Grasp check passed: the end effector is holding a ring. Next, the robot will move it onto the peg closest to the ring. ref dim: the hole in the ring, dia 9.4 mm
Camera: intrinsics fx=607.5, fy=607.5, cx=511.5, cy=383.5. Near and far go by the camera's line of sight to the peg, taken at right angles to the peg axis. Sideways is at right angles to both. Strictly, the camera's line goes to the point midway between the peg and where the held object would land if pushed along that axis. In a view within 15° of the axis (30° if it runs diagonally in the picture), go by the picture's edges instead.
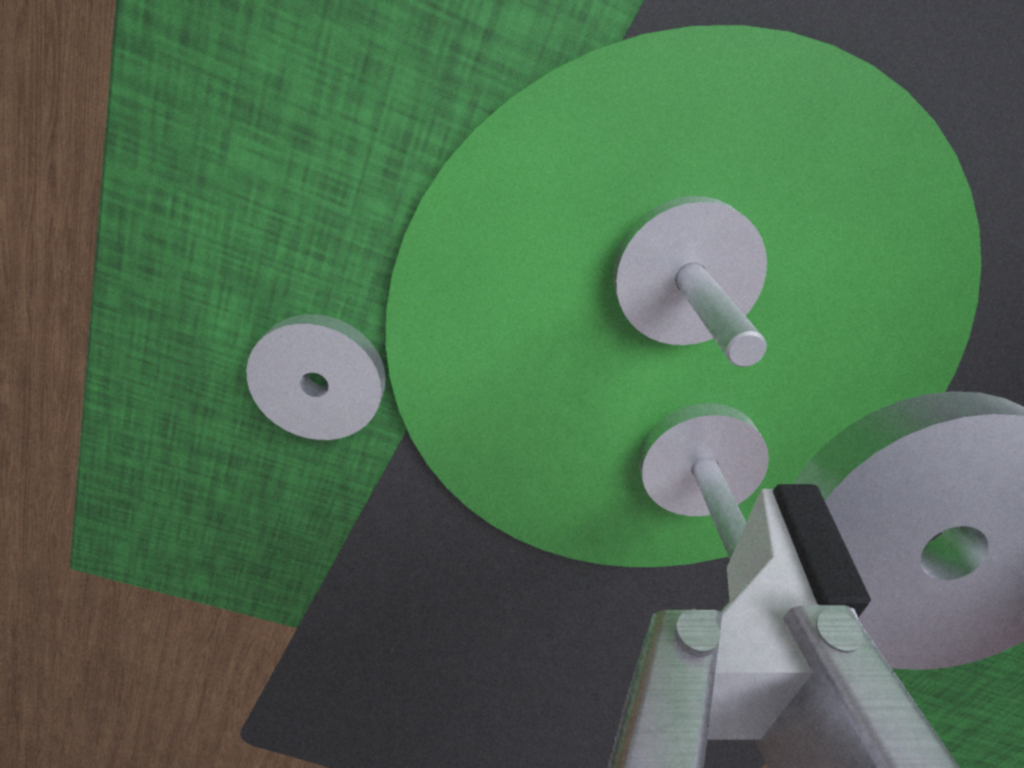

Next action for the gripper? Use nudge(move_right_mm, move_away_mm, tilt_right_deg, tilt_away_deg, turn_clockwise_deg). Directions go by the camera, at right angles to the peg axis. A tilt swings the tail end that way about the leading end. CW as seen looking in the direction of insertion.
nudge(-4.5, -10.5, -5, 6, 0)
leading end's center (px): (919, 520)
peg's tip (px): (747, 350)
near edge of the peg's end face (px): (737, 339)
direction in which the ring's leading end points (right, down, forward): [0.01, -0.37, 0.93]
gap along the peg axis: 50.6 mm
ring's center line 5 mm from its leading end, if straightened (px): (939, 544)
